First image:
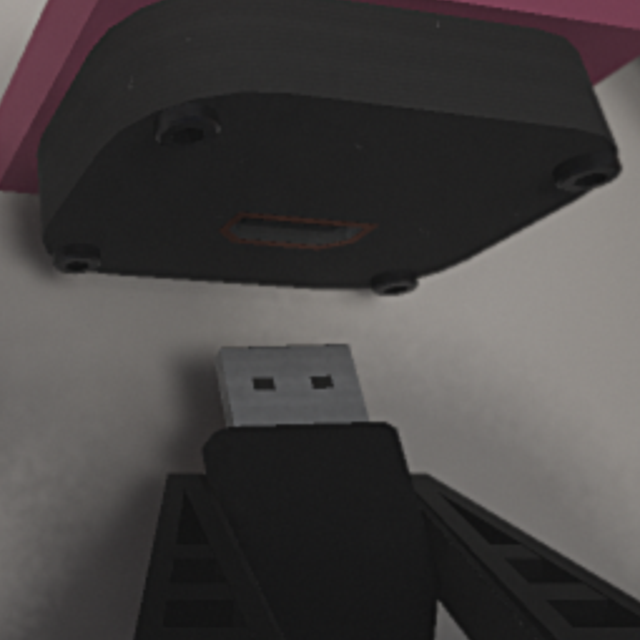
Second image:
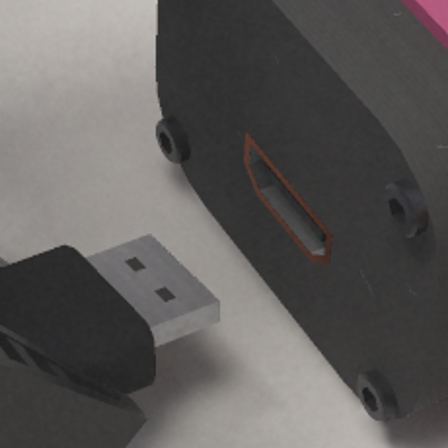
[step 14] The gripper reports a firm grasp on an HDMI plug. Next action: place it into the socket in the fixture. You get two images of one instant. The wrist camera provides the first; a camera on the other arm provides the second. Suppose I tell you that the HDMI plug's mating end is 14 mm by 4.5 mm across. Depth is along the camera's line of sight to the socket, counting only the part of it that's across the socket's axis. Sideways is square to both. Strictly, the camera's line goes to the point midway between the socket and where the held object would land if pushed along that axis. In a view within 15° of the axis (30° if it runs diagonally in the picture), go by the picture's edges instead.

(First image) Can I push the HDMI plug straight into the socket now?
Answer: Not yet. Swing the HDMI plug's rear end 2.2° to the left and 3.4° further from the camera, pivoting on its tip. Twist it 13.0° clockwise, as seen from its rear end. Move the HDMI plug 3.8 mm to the right and 5.0 mm nearer to the camera. Then slide it straight in.
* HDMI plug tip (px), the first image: [278, 352]
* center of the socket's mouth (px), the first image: [292, 232]
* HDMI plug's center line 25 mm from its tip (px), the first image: [333, 601]
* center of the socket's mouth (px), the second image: [286, 205]
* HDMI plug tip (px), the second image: [186, 283]
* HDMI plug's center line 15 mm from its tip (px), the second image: [60, 331]
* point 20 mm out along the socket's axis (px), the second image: [119, 276]
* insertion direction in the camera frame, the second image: [0.87, -0.35, 0.35]
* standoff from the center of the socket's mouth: 11.7 mm
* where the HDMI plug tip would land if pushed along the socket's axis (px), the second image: [280, 242]
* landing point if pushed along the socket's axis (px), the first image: [260, 254]
